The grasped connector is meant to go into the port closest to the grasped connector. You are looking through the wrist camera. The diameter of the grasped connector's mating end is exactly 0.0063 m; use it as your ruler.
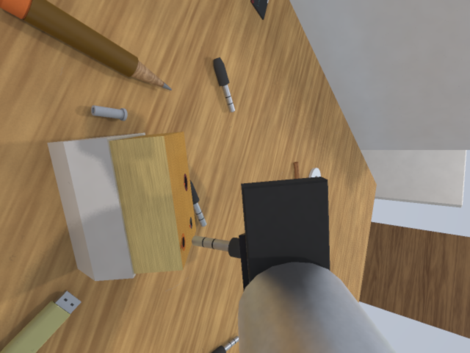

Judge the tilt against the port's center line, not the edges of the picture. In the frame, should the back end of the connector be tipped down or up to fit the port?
up
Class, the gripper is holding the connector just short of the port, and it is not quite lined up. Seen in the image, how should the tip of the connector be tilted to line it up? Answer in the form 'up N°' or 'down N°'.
down 11°
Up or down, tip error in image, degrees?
Up 11°
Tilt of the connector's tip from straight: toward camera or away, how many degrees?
Away, 29°
